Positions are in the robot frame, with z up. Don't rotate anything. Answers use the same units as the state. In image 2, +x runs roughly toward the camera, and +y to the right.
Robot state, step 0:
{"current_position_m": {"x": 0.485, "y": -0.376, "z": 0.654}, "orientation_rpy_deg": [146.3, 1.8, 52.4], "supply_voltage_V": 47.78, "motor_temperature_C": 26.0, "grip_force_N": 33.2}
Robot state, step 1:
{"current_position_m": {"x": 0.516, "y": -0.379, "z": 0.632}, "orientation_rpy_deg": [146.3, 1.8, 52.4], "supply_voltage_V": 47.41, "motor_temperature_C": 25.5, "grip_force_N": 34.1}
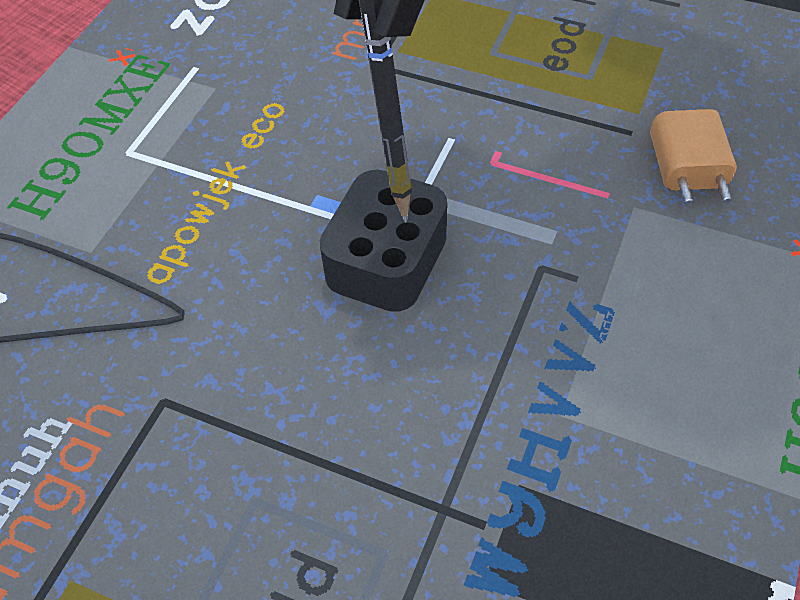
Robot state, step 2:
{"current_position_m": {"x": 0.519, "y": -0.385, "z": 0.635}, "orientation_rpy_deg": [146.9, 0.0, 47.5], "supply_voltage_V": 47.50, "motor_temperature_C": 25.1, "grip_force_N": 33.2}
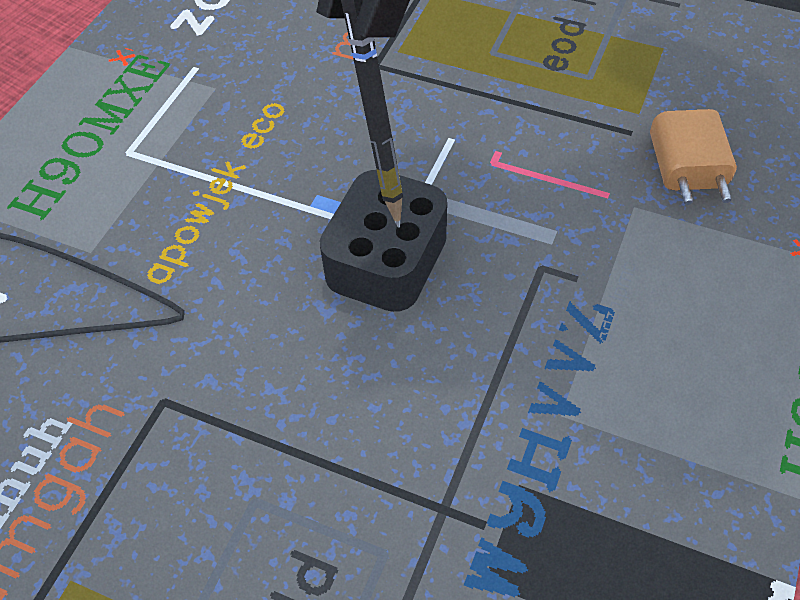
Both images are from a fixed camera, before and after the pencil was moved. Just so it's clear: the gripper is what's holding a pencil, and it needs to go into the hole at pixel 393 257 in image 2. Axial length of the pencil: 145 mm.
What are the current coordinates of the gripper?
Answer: {"x": 0.519, "y": -0.385, "z": 0.635}

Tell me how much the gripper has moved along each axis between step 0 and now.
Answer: {"x": 0.034, "y": -0.009, "z": -0.019}
